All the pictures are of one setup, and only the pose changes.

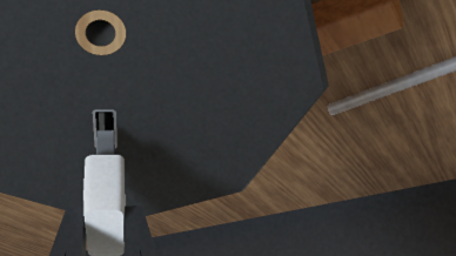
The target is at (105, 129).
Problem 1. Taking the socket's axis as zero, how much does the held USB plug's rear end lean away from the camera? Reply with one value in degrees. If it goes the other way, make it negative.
1
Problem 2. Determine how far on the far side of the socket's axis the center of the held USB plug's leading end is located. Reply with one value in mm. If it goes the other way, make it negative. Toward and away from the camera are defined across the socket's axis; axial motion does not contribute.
3
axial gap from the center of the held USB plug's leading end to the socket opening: 3 mm

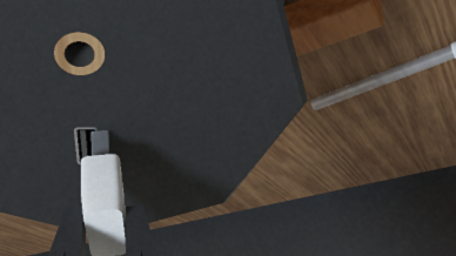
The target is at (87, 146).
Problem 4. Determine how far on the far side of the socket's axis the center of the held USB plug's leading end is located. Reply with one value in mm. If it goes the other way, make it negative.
0
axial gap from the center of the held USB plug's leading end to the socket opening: 0 mm

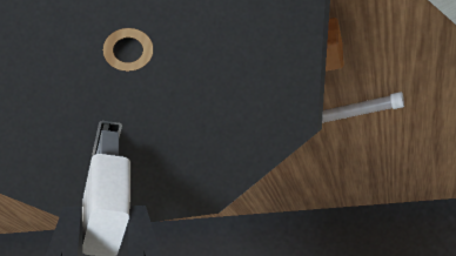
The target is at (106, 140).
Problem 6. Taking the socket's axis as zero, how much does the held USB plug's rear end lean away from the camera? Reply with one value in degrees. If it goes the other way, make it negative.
0
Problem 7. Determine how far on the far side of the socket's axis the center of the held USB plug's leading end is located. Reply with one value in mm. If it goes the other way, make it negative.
0
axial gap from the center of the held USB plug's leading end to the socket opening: 3 mm

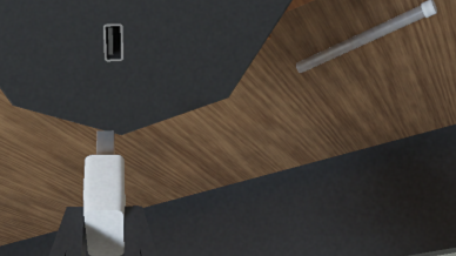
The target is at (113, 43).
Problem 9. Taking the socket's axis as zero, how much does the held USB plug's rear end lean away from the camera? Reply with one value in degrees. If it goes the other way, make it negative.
1
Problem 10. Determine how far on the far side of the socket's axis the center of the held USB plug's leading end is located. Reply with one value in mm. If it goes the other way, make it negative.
-1
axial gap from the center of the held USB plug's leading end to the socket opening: 49 mm

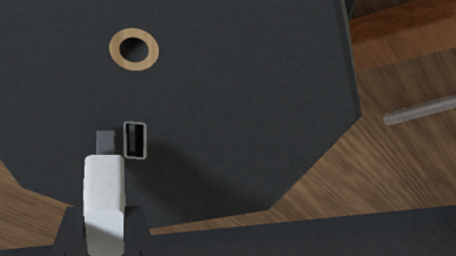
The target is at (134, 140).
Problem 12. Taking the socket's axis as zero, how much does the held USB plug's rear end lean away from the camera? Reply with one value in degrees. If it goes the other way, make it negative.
-2
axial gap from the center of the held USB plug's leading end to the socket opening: 4 mm

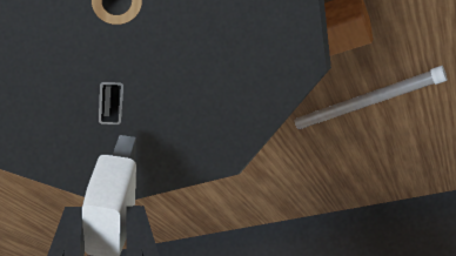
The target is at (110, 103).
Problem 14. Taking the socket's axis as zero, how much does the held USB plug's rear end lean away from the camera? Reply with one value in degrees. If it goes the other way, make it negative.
-1
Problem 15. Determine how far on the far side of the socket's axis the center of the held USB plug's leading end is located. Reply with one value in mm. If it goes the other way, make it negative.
9
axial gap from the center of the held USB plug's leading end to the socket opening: 9 mm
